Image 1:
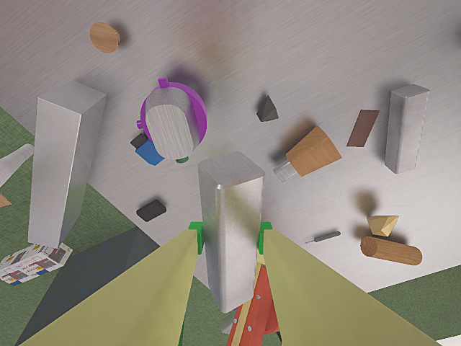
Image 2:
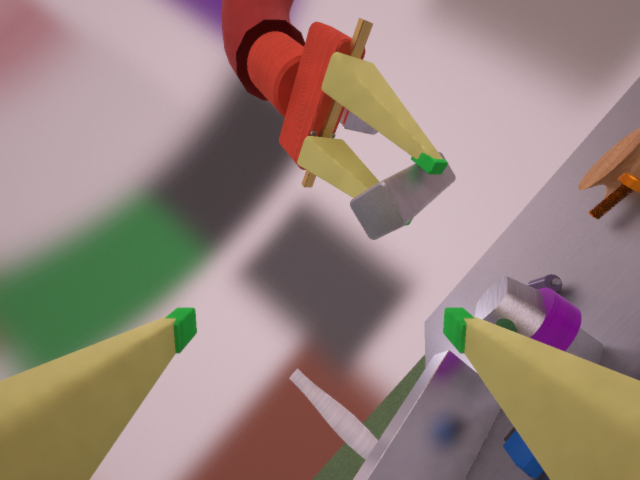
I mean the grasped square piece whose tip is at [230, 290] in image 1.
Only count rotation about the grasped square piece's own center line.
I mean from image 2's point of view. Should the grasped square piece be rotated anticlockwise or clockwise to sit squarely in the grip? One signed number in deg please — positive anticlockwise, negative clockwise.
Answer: +29

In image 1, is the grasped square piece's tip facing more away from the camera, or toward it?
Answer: away

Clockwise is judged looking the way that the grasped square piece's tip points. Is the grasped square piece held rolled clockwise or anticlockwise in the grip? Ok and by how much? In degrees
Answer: anticlockwise, 29°

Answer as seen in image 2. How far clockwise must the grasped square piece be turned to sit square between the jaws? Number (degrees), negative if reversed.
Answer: -29
